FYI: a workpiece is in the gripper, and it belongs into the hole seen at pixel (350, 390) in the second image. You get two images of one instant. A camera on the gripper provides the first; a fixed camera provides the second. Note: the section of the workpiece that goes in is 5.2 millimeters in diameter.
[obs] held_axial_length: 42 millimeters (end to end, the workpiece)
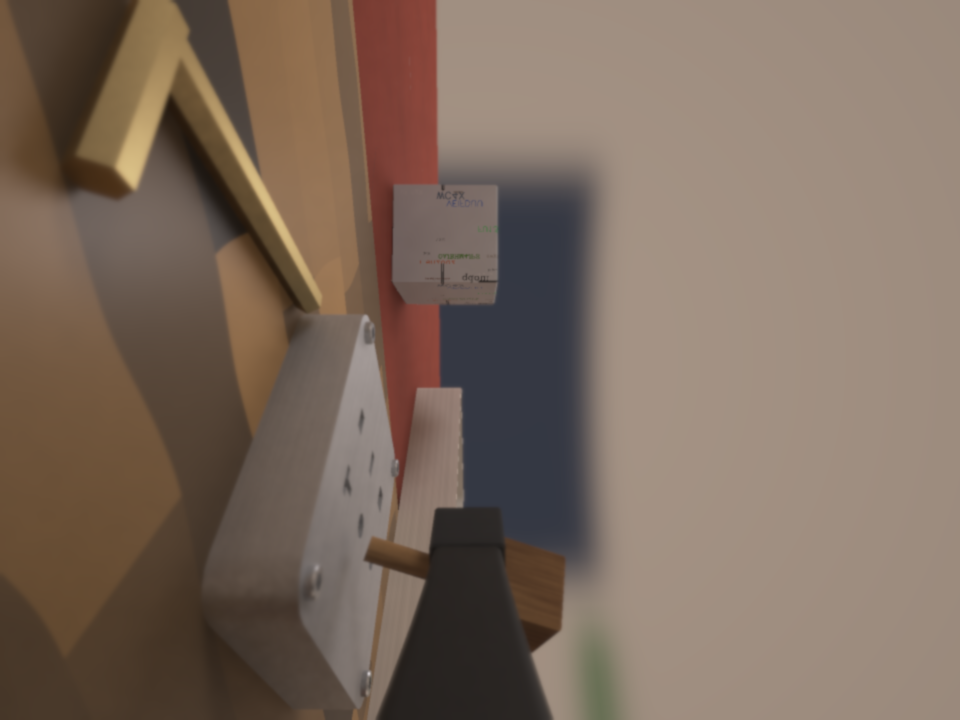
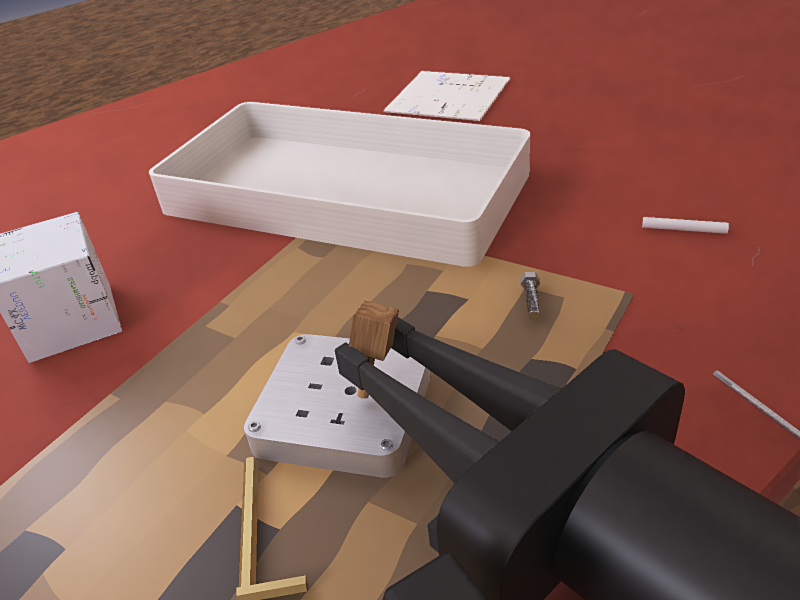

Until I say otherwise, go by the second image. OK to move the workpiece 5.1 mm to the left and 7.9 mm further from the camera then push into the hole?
No. Tilt the workpiece's back end 16° to the left and 11° nearer to the camera, pivoting on its leading end. Then make that move, and guide it straight in.
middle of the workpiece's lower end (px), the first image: (367, 548)
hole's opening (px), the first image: (360, 525)
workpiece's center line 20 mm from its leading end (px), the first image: (456, 575)
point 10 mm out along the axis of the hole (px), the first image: (404, 525)
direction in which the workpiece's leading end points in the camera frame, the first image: [-0.94, -0.33, -0.08]
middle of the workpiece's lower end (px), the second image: (362, 395)
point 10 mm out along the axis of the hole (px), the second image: (347, 374)
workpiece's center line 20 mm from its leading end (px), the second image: (369, 356)
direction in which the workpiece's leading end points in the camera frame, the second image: [-0.17, 0.89, 0.42]
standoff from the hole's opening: 3.5 mm
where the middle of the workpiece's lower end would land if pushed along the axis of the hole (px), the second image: (363, 400)
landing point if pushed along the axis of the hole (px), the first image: (351, 548)
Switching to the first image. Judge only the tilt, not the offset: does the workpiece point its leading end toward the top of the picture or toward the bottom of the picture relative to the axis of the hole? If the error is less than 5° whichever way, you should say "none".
up
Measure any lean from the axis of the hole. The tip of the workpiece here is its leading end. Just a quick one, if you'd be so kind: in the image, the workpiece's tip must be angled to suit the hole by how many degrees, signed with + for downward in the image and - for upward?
+17°
